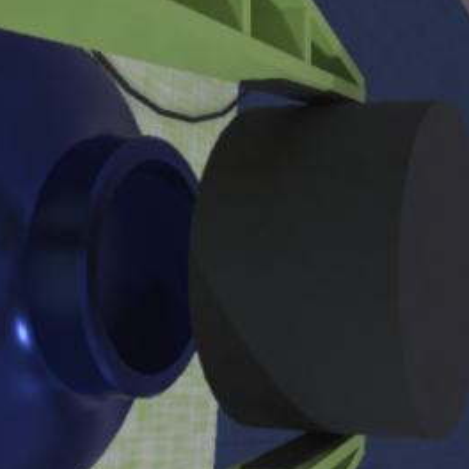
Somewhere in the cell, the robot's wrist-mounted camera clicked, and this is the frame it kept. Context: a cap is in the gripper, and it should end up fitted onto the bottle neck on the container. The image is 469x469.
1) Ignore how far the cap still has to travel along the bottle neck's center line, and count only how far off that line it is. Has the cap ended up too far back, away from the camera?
No
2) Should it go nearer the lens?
No
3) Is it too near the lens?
Yes
